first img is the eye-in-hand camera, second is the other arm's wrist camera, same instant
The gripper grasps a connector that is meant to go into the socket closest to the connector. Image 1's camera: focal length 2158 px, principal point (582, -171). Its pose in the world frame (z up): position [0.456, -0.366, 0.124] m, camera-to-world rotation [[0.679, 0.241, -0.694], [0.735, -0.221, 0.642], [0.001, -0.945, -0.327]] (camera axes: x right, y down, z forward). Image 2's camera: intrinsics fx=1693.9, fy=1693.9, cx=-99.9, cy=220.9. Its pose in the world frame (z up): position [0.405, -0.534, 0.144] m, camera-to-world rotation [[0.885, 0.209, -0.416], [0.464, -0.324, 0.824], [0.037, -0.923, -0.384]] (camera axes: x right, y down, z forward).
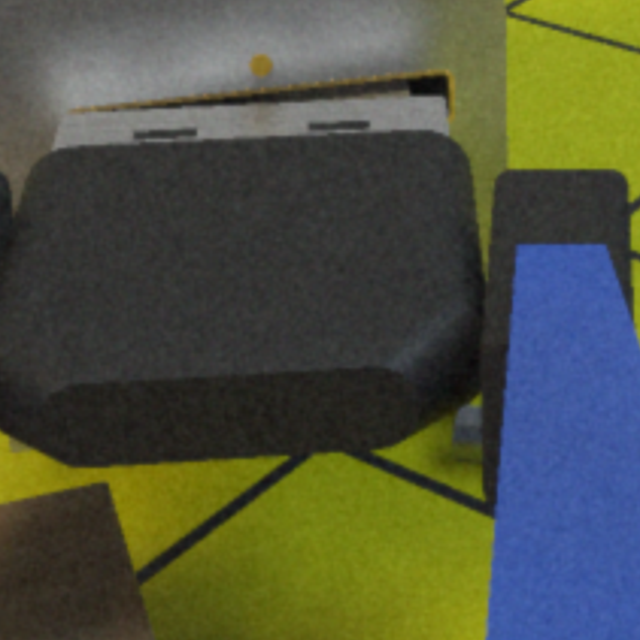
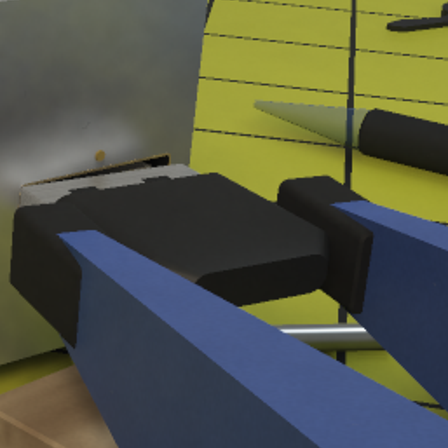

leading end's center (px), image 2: (102, 186)
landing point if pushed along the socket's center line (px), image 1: (252, 113)
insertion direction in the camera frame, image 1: [-0.25, -0.32, 0.92]
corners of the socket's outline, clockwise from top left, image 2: (22, 187), (169, 154), (166, 179), (20, 213)
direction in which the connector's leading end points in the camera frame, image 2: [-0.43, -0.35, 0.83]
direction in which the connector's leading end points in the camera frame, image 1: [-0.10, -0.31, 0.95]
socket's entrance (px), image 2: (96, 183)

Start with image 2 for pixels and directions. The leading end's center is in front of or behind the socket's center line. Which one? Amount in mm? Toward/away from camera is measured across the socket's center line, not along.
in front, 1 mm

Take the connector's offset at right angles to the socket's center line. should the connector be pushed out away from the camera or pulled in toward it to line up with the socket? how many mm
pushed out away from the camera, 1 mm
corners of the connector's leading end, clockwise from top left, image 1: (60, 112), (445, 94), (446, 140), (64, 158)

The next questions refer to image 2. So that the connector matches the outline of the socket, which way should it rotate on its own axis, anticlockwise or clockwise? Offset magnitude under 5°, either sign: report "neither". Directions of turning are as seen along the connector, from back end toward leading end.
neither
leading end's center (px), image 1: (256, 126)
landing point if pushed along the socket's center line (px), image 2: (93, 181)

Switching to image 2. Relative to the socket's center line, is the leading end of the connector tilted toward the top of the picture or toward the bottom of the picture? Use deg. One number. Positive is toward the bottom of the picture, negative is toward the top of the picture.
-3

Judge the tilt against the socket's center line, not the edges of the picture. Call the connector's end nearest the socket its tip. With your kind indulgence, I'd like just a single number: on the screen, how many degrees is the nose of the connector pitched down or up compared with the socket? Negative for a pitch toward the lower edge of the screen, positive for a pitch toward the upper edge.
+3°
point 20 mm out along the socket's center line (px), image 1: (291, 225)

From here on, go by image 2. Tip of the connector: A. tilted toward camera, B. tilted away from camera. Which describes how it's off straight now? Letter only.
B

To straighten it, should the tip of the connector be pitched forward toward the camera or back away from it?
The tip should be pitched forward toward the camera.
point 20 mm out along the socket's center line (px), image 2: (173, 221)
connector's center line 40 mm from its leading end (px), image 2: (239, 270)
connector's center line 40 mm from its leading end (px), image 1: (234, 375)
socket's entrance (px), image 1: (263, 117)

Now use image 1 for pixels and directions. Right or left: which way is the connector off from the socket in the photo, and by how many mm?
Left, 1 mm

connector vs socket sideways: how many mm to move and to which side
1 mm, right
